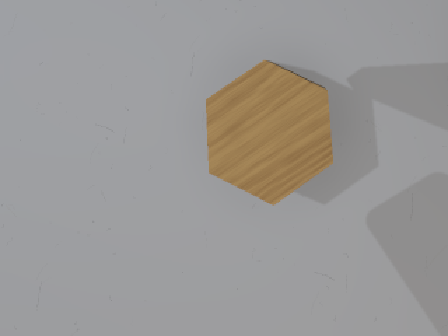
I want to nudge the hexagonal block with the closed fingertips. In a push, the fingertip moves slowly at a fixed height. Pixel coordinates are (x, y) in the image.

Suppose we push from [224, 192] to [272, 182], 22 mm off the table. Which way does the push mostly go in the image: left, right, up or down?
right

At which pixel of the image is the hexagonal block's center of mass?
[271, 126]

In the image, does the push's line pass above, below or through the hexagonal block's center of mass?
Below it

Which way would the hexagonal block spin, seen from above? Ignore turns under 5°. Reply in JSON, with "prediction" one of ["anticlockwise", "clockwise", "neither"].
{"prediction": "anticlockwise"}
